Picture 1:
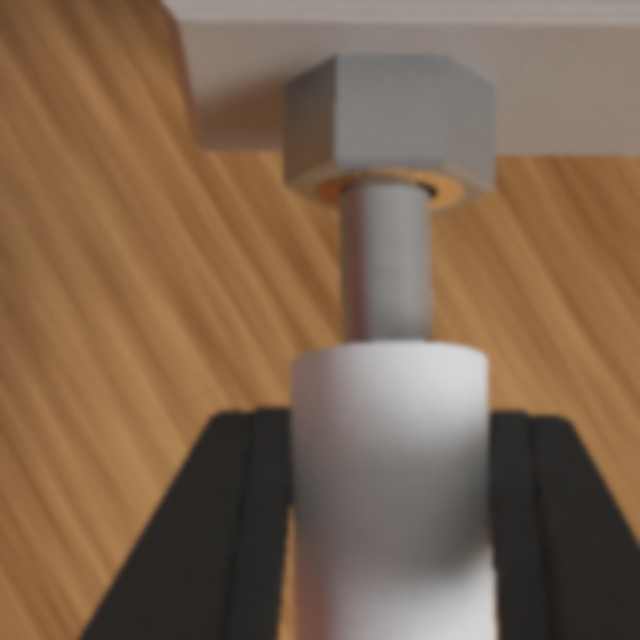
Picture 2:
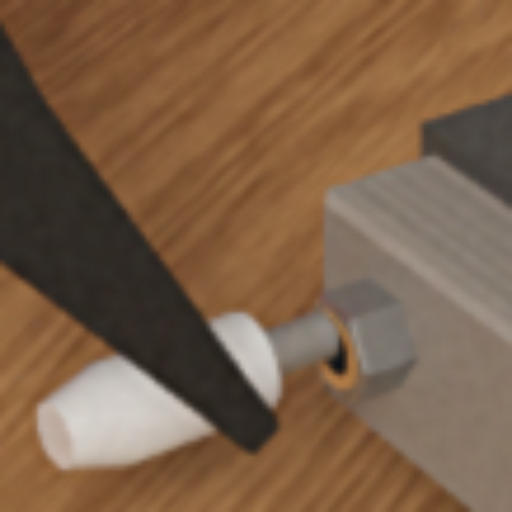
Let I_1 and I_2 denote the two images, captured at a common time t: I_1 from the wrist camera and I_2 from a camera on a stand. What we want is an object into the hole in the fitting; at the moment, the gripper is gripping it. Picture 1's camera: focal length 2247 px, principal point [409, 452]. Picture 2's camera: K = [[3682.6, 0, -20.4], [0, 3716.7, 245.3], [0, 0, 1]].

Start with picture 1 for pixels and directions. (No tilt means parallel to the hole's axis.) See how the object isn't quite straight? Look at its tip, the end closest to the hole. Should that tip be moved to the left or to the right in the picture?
Right

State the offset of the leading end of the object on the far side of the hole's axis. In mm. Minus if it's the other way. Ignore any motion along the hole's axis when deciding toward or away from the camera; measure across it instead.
-2

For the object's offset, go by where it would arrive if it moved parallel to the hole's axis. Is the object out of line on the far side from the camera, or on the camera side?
On the camera side, 2 mm.
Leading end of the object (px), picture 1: [383, 184]
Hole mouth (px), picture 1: [389, 191]
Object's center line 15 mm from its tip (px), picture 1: [389, 428]
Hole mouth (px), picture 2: [334, 350]
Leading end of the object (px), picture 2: [330, 331]
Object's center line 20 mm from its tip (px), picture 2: [182, 387]
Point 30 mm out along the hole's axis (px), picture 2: [105, 429]
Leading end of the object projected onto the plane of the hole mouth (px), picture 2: [332, 331]
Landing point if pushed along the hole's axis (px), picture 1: [383, 181]

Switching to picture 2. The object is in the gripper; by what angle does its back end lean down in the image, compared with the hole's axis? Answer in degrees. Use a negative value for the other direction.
1

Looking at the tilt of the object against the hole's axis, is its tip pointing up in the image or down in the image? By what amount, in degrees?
1° up
